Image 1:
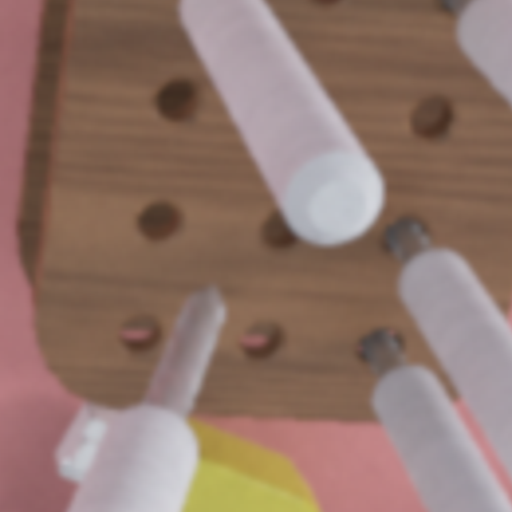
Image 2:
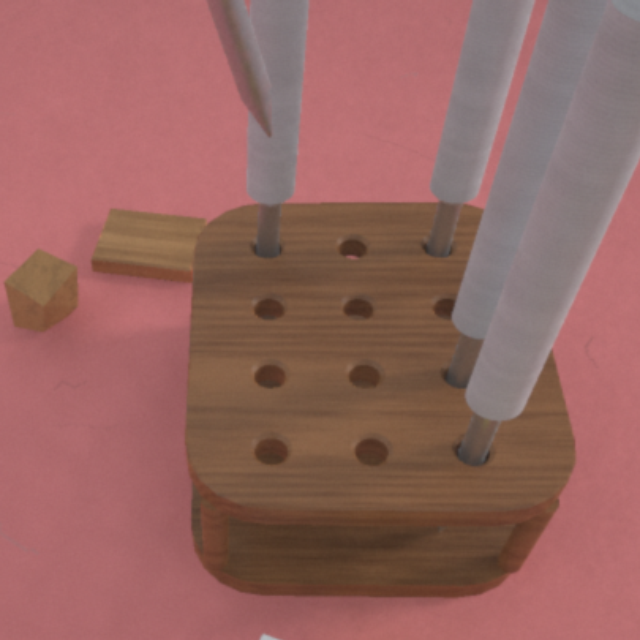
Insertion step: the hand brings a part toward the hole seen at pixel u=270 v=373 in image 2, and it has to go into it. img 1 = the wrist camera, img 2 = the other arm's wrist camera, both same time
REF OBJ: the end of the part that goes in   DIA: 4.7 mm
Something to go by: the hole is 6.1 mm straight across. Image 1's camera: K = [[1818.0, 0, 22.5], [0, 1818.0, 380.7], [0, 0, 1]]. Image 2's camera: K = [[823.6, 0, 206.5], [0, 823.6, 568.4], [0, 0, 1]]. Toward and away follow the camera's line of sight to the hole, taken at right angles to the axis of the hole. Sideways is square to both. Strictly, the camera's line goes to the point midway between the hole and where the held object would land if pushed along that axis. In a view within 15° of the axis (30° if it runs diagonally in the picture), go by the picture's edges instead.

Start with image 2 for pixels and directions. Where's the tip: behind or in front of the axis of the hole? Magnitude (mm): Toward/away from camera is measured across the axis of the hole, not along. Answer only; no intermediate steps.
10.4 mm behind

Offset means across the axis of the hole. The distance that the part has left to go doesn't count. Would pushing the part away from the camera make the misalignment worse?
Yes

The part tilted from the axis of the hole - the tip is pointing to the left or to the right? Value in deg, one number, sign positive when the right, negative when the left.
+20

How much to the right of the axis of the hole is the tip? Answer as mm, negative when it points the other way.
-2.1

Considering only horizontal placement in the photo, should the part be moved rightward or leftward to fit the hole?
It should be moved rightward.
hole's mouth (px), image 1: (159, 224)
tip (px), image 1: (213, 286)
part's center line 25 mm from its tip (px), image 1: (177, 379)
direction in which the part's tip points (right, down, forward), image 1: [0.25, -0.44, 0.86]
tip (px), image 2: (270, 135)
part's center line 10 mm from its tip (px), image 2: (249, 73)
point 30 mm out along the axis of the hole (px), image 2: (278, 241)
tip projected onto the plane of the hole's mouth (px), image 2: (261, 333)
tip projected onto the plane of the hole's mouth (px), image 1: (158, 154)

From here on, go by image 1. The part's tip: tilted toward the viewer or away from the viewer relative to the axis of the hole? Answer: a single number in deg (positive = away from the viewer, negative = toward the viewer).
+10

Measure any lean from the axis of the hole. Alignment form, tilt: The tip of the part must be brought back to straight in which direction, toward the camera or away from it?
The tip must be brought back 10° toward the camera.
